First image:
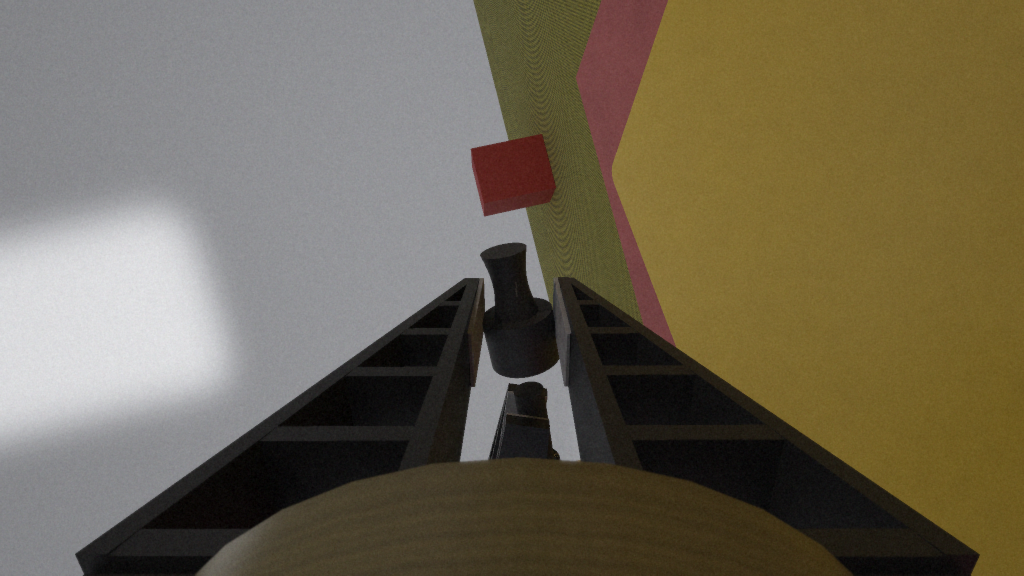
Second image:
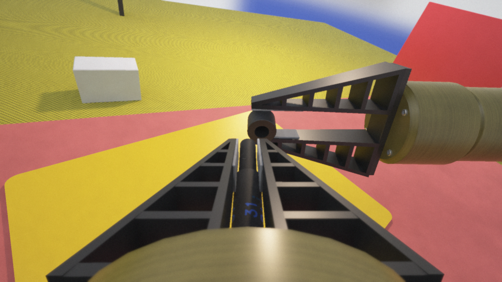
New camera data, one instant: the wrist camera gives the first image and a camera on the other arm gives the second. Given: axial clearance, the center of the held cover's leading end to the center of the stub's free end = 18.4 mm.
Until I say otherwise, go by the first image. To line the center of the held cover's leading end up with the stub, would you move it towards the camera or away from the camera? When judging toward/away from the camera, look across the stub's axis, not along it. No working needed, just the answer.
away
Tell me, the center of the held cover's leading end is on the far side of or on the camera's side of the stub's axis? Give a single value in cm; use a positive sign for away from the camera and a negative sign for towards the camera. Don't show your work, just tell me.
-1.07
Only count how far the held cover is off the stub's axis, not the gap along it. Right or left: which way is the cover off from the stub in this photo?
It's off to the right.
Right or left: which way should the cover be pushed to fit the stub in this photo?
It should be pushed to the left.
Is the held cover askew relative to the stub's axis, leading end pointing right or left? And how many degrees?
right, 2°
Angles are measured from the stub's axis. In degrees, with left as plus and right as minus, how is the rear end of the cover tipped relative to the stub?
+2°
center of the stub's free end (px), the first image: (528, 389)
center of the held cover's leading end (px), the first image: (526, 358)
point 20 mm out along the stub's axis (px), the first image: (520, 340)
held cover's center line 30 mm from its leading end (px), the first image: (508, 272)
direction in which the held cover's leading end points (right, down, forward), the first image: [0.19, 0.91, 0.36]
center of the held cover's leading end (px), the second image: (261, 132)
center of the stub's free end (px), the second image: (247, 144)
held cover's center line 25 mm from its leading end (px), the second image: (261, 114)
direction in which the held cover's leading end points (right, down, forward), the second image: [-0.01, 0.63, -0.78]
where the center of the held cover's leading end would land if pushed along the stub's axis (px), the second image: (263, 146)
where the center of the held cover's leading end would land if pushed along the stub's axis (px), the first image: (534, 406)
